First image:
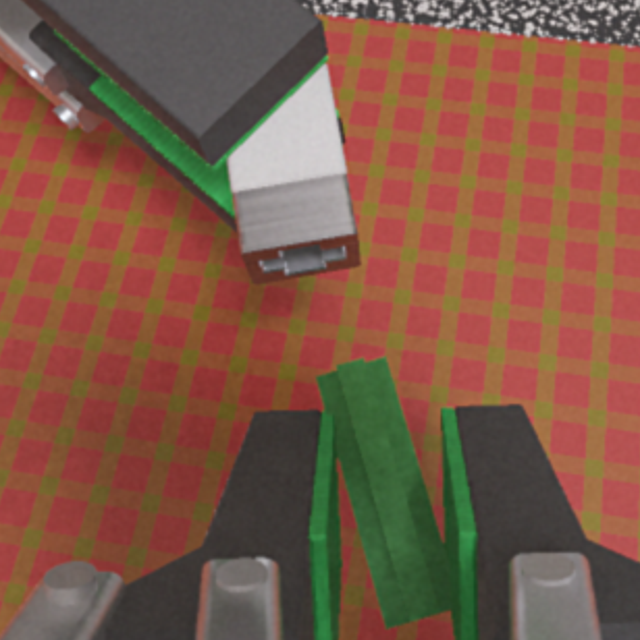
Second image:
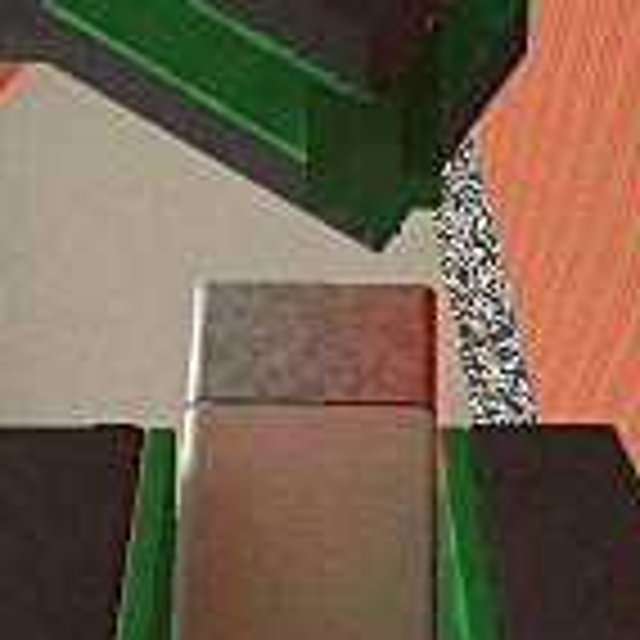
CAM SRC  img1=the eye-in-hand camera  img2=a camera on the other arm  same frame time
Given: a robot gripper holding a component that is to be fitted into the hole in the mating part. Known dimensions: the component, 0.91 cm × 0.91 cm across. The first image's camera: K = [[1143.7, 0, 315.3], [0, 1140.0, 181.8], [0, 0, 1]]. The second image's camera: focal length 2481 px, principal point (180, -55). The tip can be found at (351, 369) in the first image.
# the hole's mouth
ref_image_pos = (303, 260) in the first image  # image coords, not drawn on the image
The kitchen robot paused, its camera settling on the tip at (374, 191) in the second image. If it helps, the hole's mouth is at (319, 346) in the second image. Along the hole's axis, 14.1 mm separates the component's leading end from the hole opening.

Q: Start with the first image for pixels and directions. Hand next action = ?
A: Tilt the component's rear end 6.3° to the left, pivoting on its tip. Move the component 3.6 mm to the left and 3.0 mm toward the viewer. Then guide it straight in.
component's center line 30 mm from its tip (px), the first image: (423, 616)
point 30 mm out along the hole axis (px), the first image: (343, 501)
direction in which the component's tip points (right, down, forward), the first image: [-0.27, -0.89, 0.37]
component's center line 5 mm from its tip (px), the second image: (374, 135)
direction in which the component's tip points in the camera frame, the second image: [-0.06, 0.69, -0.72]
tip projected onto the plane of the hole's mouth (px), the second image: (370, 376)
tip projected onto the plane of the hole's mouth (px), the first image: (332, 262)

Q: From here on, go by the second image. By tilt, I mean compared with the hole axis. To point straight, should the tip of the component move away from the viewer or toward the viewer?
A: away

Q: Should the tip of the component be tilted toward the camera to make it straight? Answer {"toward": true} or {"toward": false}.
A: {"toward": false}
